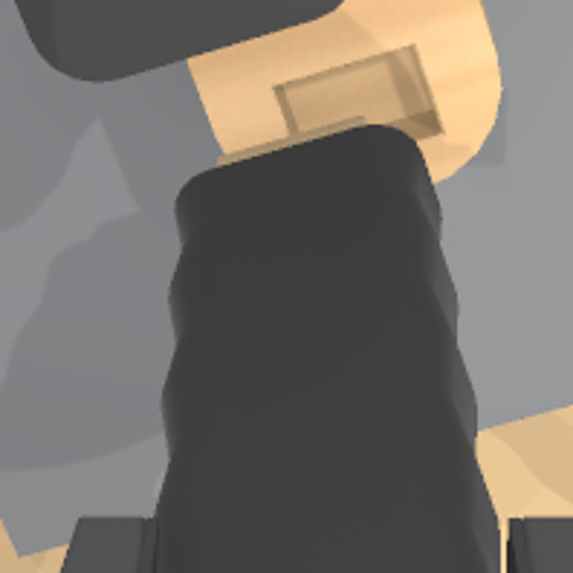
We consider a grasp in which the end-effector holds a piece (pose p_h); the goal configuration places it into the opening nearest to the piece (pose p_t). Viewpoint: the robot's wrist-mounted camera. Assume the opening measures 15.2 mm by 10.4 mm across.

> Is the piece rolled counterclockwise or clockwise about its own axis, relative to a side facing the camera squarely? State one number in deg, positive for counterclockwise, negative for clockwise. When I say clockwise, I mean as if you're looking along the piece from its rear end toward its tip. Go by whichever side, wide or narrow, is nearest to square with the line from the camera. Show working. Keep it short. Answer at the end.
Across its tip, its midline runs from [237, 194] to [375, 155]
Square to the camera, that would run from [233, 179] to [378, 170]
So it's rolled about 15° counterclockwise
Answer: 15
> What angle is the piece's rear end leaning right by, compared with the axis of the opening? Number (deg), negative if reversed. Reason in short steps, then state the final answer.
Tip at [306, 175]
30 mm back along its center line: [319, 393]
If it were straight, that would be at [302, 358]
The difference has a component of 15.6 px right
At about 12.51 px/mm, that's 15.6 / 12.51 = 1.2 mm
Its rear end leans asin(1.2 / 30) = 2° that way, so its tip points left
Answer: 2
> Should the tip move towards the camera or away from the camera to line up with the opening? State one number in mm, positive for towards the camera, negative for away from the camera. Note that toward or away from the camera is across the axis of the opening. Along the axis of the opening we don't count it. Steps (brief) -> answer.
Tip at [306, 175], opening at [358, 112]
Gap along the axis ≈ 10.4 mm
Pushed straight in, it lands at [307, 126]
Its miss has a component of 13.6 px away from the camera
Scale that way ≈ 8.79 px/mm
Offset = 13.6 / 8.79 = 1.5 mm
Answer: 1.5
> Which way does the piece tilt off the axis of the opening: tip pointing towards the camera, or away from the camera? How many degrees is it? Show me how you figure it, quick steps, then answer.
Tip at [306, 175]
30 mm back along its center line: [319, 393]
If it were straight, that would be at [302, 358]
The difference has a component of 36.3 px away from the camera
At about 10.87 px/mm, that's 36.3 / 10.87 = 3.3 mm
Its rear end leans asin(3.3 / 30) = 6° that way, so its tip points towards the camera
Answer: towards, 6 degrees
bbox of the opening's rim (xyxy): [272, 47, 442, 175]
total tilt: 7 degrees
